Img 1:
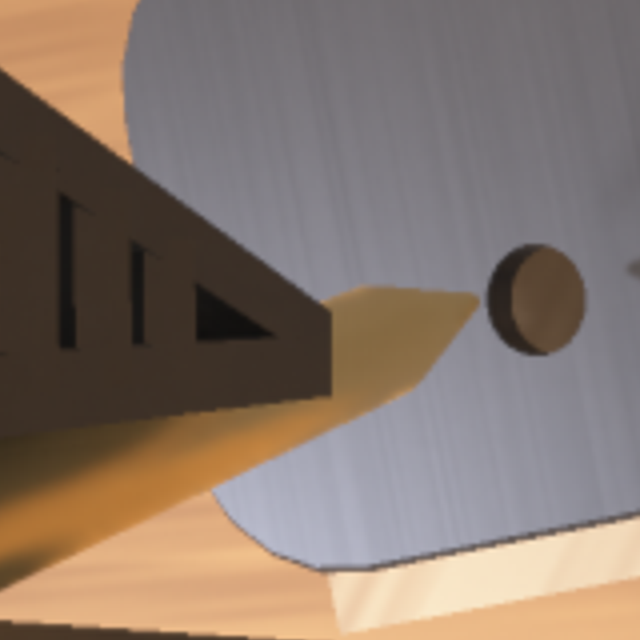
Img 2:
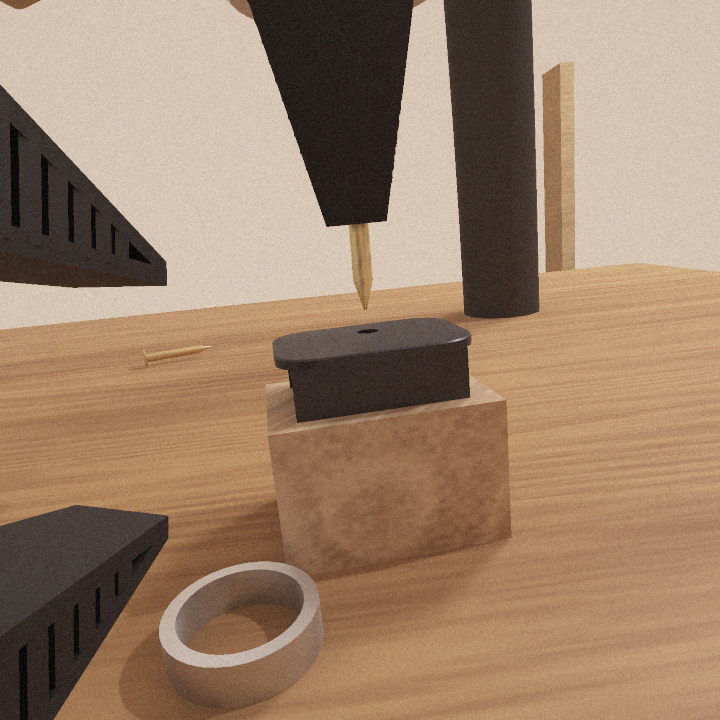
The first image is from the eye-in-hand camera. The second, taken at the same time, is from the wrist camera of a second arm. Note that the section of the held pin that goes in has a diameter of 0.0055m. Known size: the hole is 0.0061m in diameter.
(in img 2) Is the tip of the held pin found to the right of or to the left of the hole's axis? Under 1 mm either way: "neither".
neither

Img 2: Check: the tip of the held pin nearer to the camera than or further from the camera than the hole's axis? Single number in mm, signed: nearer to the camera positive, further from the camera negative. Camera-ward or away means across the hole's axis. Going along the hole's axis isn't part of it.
0

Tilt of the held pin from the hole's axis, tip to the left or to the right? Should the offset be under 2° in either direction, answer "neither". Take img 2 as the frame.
neither

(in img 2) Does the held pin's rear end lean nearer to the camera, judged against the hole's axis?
No

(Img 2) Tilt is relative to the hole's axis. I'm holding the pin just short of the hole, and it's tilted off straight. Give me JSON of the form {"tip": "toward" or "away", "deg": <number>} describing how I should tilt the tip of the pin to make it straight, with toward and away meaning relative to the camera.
{"tip": "away", "deg": 13}
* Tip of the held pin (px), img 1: (473, 301)
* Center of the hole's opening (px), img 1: (535, 300)
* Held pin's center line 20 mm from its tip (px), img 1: (217, 412)
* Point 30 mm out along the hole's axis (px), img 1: (142, 304)
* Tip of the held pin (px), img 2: (365, 309)
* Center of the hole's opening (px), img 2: (367, 331)
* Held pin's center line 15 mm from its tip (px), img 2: (361, 256)
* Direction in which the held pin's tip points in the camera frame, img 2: [0.08, 1.00, 0.01]
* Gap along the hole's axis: 6 mm
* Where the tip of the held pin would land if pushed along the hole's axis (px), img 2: (367, 331)
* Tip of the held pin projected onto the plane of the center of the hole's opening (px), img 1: (536, 300)
